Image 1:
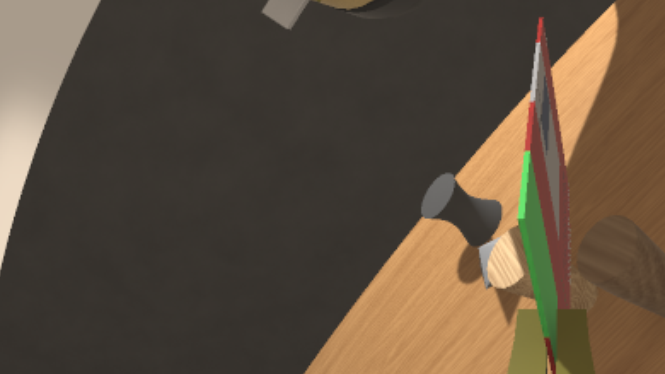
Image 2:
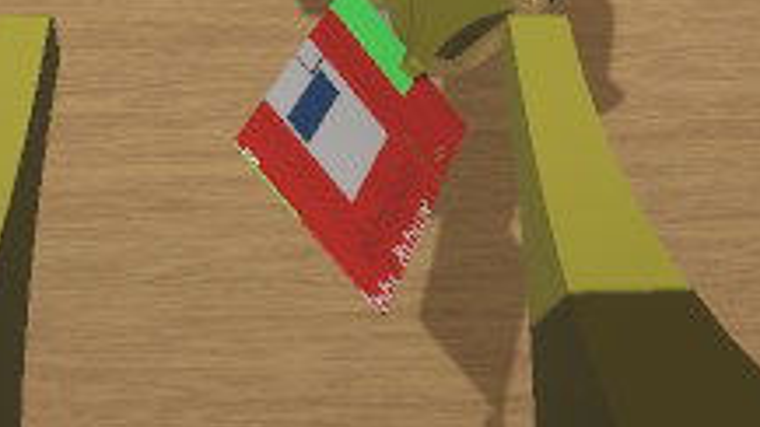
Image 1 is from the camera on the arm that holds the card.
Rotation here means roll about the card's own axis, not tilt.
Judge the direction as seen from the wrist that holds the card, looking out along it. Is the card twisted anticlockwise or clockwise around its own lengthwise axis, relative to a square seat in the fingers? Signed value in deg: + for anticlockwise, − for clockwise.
8
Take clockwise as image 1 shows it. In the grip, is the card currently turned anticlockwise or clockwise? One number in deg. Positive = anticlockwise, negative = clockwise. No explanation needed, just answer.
8
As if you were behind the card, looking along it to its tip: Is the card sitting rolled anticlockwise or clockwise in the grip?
anticlockwise
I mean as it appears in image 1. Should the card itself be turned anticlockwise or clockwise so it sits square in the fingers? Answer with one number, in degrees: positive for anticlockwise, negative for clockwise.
-8
